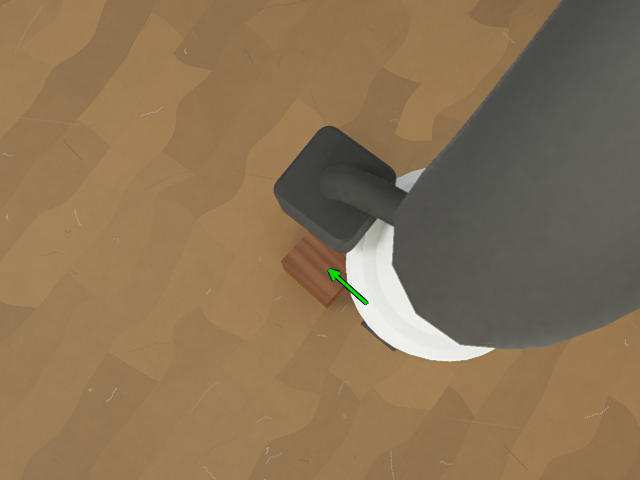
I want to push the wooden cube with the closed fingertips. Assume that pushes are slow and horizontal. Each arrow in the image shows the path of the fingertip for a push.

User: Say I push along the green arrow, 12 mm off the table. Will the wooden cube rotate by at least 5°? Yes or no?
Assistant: No
